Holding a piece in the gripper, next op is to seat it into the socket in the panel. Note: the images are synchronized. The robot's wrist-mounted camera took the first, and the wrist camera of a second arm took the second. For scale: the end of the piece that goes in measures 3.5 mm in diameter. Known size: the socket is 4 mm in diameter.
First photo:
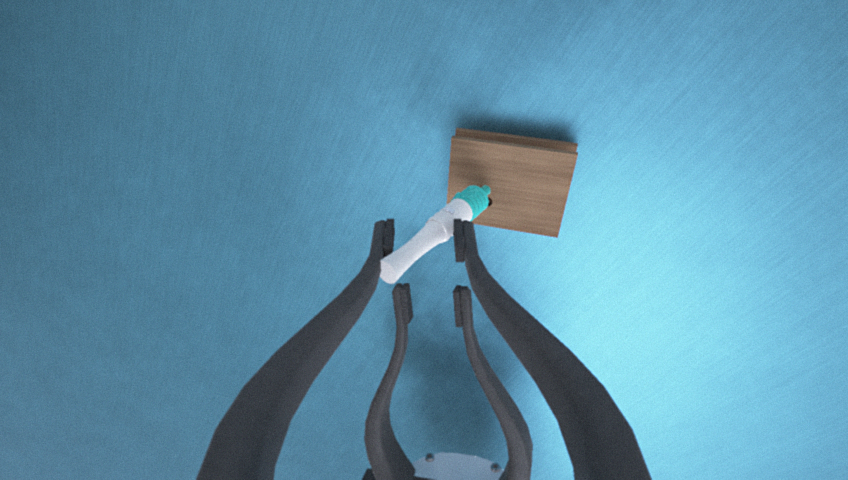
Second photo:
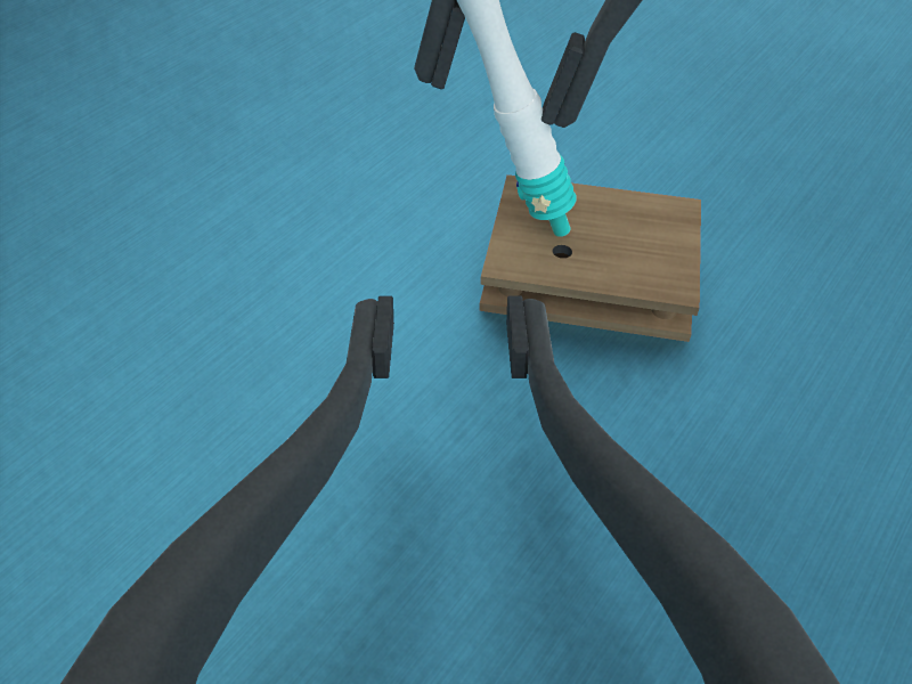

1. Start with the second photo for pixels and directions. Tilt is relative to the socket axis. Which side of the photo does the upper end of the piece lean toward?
The left.

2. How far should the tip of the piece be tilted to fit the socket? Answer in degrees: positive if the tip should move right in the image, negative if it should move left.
-21°

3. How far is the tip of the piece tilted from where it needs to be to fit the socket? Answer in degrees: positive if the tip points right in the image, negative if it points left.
+21°

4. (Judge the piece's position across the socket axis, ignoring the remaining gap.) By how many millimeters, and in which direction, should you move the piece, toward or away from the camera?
5.3 mm toward the camera
